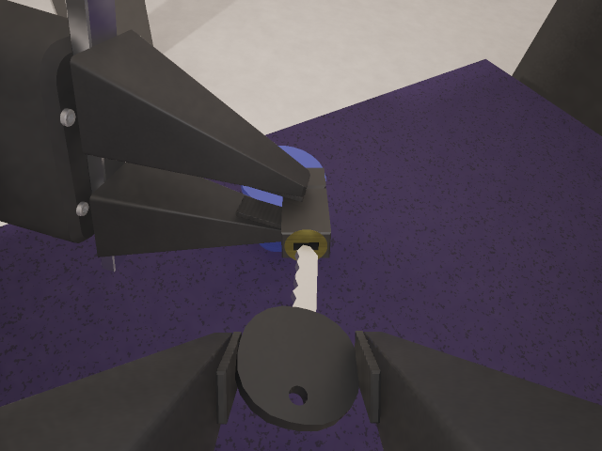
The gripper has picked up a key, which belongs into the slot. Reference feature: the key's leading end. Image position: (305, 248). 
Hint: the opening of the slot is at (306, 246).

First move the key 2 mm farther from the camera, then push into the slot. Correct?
No. Swing the key's rear end 4° right and 2° closer to the camera, pivoting on its tip. Twist it 16° counterclockwise, as seen from its rear end. Then make that move, and guide it straight in.
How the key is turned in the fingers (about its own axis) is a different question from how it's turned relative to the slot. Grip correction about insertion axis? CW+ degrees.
-16°
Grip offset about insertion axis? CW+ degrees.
+16°
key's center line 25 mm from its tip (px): (301, 319)
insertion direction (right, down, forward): [-0.01, -0.62, 0.79]
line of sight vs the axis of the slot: 41°
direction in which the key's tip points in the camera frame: [0.05, -0.65, 0.76]
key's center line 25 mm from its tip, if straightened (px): (307, 317)
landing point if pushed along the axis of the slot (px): (305, 242)
